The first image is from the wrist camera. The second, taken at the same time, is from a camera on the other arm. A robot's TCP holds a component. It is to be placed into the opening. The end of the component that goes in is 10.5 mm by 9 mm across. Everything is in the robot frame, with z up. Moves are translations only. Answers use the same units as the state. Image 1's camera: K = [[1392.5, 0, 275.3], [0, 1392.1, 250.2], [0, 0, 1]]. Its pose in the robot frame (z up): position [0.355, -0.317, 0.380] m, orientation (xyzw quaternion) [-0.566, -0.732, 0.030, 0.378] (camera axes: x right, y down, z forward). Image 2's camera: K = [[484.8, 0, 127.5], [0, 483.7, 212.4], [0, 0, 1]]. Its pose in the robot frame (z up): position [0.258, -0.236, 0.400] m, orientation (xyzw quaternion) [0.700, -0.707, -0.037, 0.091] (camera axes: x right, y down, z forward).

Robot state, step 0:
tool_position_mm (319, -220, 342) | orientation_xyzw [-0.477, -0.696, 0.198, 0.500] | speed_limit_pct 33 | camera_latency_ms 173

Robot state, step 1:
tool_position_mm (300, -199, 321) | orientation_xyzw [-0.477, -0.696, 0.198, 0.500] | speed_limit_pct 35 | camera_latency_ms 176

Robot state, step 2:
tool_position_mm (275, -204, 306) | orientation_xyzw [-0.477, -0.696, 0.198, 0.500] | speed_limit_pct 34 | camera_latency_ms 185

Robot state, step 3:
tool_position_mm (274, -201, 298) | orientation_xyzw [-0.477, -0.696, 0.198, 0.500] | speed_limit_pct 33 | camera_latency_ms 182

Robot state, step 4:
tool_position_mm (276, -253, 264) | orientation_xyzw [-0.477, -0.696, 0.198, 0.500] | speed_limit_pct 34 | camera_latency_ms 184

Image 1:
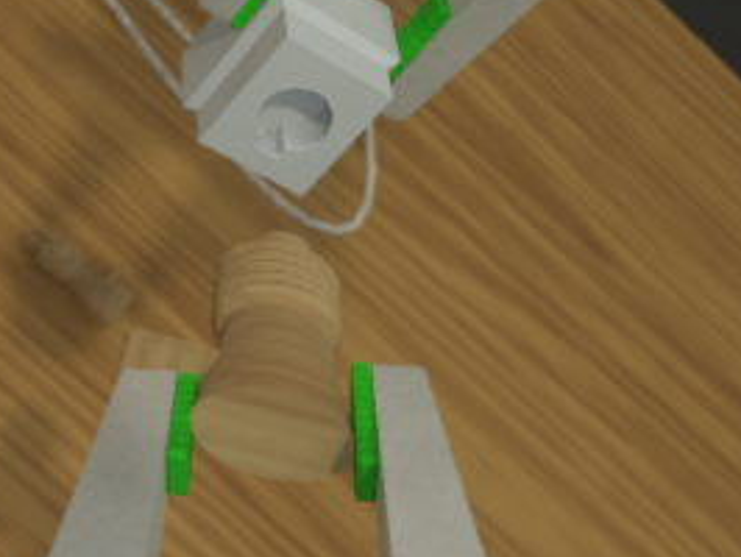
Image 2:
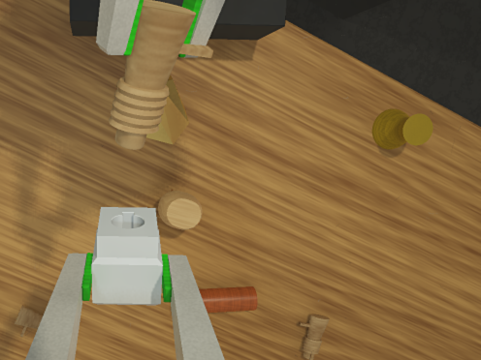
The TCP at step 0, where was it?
(319, -220, 342)
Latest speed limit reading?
34%
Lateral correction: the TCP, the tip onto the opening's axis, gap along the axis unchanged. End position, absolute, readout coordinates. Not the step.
(275, -253, 270)
